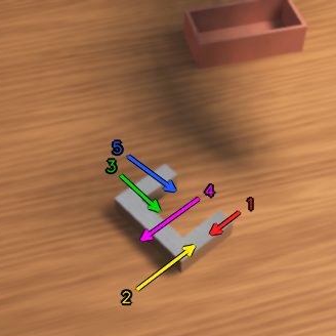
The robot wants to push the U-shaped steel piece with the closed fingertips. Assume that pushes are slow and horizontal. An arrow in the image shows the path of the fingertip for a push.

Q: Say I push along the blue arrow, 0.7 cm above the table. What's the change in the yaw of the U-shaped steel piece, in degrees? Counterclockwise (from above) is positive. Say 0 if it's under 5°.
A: -29
